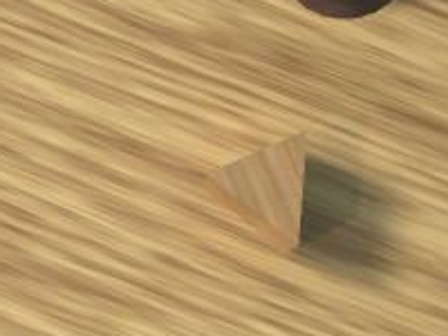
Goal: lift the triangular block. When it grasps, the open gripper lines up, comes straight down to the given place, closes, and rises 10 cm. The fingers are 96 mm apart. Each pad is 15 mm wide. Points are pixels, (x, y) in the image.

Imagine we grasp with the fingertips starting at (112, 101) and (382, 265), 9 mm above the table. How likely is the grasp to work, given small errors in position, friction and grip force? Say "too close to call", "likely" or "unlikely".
too close to call
